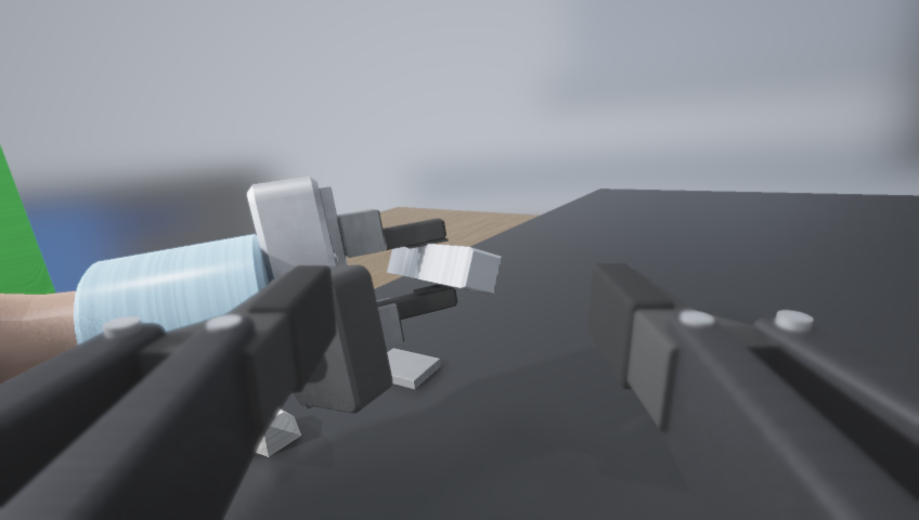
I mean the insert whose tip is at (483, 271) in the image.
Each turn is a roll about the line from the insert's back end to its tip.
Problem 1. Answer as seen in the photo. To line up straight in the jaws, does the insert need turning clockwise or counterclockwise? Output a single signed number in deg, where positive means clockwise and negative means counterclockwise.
-26
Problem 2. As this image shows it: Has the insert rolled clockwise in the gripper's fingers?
yes
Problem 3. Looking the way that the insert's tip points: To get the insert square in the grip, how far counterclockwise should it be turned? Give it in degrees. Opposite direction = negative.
-26
